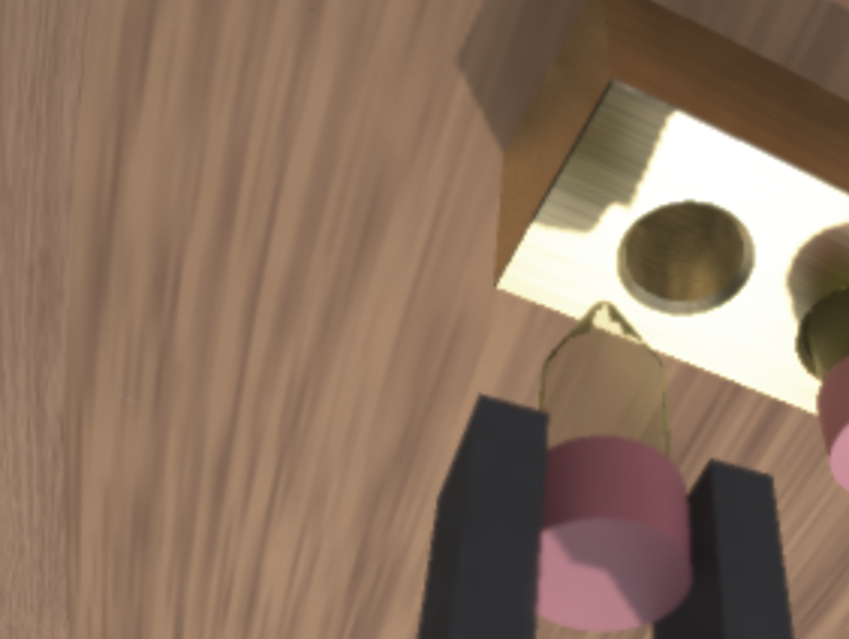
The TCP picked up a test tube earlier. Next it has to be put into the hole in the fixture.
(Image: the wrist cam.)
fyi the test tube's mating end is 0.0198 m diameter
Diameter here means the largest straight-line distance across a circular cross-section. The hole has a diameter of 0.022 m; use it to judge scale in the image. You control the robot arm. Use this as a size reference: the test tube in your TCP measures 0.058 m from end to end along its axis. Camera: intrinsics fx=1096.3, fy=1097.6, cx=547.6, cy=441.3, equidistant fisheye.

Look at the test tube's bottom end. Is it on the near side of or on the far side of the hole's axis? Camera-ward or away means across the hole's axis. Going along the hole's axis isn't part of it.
Near side
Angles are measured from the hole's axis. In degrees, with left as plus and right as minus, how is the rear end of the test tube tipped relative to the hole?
+2°
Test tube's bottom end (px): [603, 311]
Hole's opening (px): [686, 260]
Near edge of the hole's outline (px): [681, 209]
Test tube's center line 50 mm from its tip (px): [602, 535]
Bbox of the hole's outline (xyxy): [626, 209, 745, 308]
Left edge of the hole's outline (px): [626, 266]
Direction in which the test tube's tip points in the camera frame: [0.04, -0.70, 0.72]
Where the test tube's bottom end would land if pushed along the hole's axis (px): [600, 258]
